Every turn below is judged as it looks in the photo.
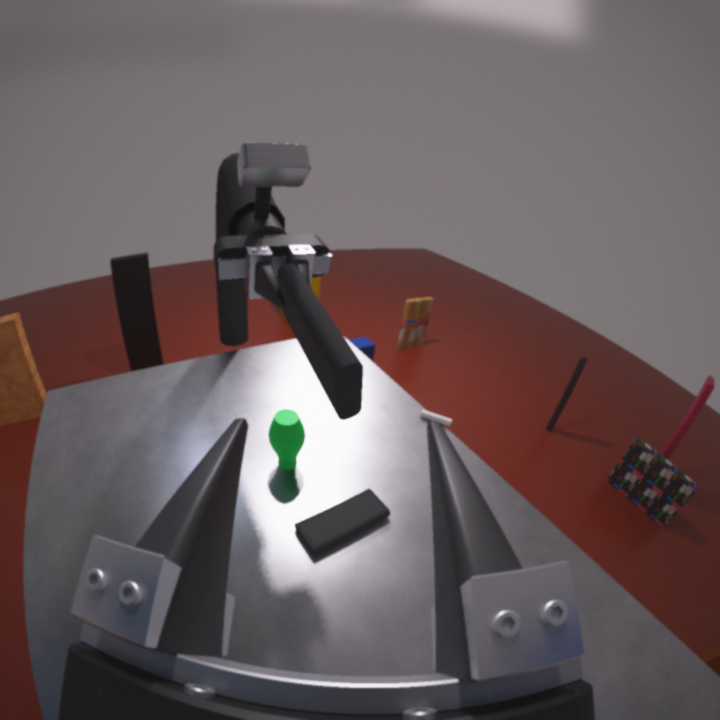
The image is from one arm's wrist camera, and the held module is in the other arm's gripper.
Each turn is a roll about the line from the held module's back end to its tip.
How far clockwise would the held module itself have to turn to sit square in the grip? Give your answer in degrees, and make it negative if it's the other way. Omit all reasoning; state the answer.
12

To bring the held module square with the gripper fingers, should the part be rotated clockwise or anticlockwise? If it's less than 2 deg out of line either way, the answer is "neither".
clockwise
